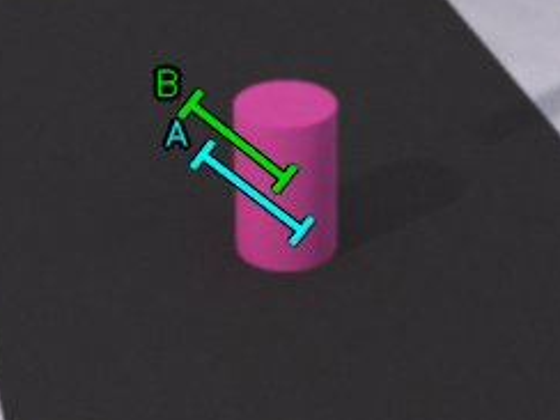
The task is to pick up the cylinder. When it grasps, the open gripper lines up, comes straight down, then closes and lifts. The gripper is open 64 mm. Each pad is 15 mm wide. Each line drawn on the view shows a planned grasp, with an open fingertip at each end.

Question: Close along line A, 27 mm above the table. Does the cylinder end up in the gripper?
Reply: No
